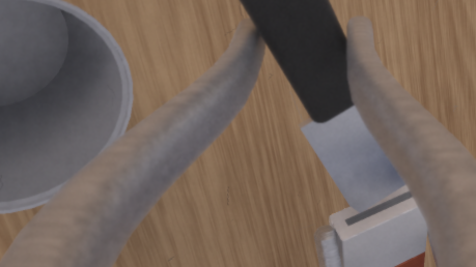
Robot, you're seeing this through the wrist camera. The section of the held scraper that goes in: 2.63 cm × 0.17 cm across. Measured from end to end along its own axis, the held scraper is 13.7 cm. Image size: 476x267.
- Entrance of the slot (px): [380, 207]
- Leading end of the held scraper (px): [388, 194]
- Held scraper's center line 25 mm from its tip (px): [368, 156]
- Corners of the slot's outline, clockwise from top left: [344, 219], [410, 190], [414, 196], [348, 226]
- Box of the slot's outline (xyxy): [344, 190, 414, 226]
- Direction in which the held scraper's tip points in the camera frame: [0.30, 0.64, 0.71]
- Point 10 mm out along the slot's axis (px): [380, 191]
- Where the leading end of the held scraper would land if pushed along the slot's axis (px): [387, 220]

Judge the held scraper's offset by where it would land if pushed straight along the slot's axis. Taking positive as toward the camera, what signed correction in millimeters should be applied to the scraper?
-5 mm

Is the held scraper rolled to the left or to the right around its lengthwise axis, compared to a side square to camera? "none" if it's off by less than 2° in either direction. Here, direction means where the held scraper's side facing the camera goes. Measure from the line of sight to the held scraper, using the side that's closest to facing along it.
Right

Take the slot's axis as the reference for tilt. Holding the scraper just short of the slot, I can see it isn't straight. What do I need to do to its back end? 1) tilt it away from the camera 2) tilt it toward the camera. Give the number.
1

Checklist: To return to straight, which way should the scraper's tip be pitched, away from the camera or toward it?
The tip should be pitched 8° toward the camera.

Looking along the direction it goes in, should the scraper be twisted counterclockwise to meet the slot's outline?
Yes.

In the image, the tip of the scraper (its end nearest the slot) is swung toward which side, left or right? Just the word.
right

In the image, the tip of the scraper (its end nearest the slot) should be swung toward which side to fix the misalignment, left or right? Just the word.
left

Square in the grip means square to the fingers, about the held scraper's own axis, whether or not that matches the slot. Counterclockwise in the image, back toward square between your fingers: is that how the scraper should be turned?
No
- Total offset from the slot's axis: 6 mm
